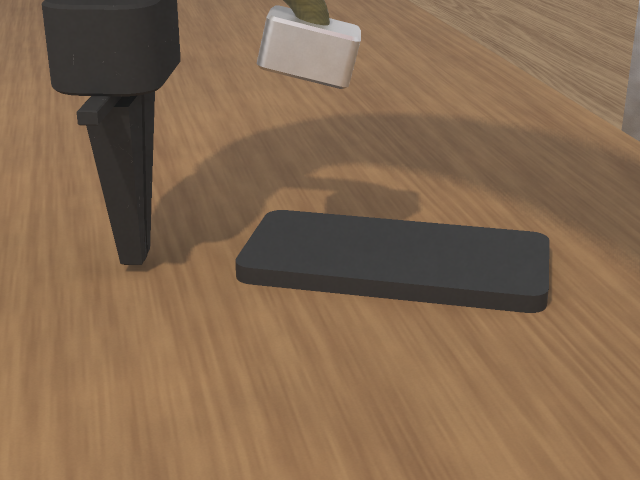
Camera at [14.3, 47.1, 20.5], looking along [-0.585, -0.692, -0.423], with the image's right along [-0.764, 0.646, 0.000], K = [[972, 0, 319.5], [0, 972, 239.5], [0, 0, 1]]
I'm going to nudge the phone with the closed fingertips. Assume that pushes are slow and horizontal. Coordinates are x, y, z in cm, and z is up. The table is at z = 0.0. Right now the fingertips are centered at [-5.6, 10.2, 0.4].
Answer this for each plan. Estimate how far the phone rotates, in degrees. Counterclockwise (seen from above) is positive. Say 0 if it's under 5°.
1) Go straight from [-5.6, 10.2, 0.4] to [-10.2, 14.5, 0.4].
0
